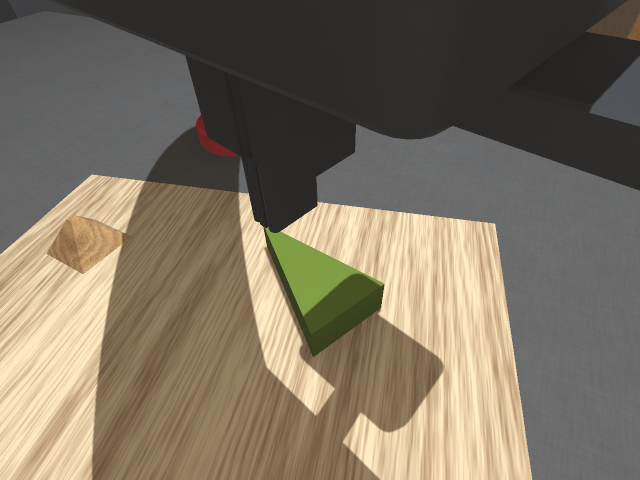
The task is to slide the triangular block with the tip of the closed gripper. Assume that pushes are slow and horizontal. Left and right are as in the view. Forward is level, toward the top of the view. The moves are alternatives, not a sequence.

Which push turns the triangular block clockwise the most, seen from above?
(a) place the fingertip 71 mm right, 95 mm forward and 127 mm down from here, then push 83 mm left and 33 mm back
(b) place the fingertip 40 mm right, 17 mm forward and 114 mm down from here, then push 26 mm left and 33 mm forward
(a)

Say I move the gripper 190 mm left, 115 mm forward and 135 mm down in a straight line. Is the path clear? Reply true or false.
false
